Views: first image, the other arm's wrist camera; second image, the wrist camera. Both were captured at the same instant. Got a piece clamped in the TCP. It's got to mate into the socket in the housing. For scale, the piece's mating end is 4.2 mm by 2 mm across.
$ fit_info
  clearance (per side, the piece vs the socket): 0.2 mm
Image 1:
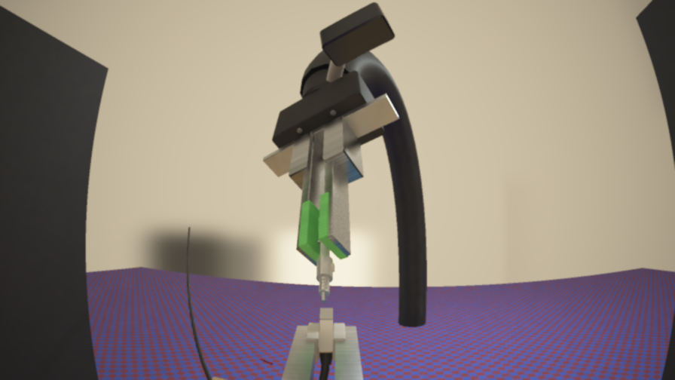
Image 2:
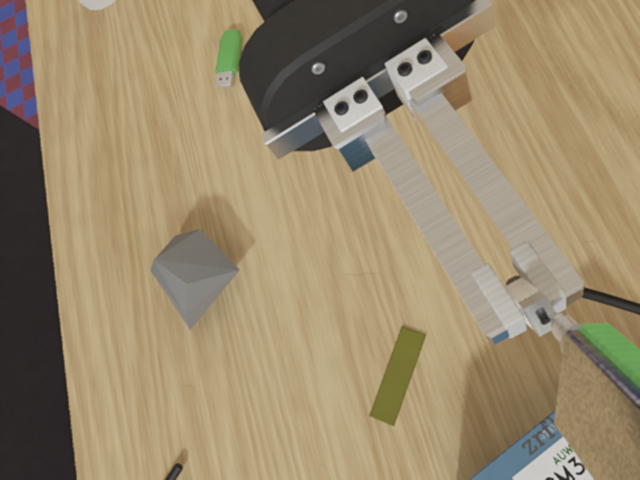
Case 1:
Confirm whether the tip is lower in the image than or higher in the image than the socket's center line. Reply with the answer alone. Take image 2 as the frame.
higher

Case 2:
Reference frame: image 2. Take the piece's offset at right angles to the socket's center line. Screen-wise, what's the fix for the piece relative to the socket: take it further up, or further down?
Take it further down on the screen.

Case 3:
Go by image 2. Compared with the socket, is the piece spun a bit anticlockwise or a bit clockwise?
clockwise

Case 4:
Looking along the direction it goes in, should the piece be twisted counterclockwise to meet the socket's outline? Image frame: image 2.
Yes.

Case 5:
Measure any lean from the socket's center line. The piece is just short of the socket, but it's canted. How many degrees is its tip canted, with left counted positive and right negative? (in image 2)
+5°

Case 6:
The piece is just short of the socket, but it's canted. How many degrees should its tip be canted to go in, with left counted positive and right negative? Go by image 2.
-5°

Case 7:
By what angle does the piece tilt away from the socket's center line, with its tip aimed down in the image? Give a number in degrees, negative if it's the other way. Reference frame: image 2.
-8

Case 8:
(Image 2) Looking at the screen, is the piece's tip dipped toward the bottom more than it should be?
No

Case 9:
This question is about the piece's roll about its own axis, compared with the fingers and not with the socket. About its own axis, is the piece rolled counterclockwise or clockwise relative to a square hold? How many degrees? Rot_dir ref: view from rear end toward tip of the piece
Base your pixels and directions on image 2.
counterclockwise, 24°
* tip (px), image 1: (324, 301)
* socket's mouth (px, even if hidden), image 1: (326, 310)
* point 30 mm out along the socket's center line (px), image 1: (327, 260)
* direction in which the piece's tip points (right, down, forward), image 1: [0.00, 0.68, -0.73]
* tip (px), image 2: (554, 319)
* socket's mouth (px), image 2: (543, 316)
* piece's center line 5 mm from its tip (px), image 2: (563, 327)
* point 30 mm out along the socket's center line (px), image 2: (586, 355)
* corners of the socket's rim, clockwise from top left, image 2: (535, 311), (543, 307), (551, 321), (543, 326)
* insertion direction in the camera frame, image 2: [0.05, -0.16, 0.99]
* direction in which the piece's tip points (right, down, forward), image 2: [-0.04, -0.29, 0.96]
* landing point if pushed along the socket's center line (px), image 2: (548, 313)
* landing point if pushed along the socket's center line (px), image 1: (323, 310)

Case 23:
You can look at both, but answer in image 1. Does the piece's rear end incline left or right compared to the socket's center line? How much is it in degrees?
0°

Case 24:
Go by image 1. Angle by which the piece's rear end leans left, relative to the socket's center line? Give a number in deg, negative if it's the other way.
0
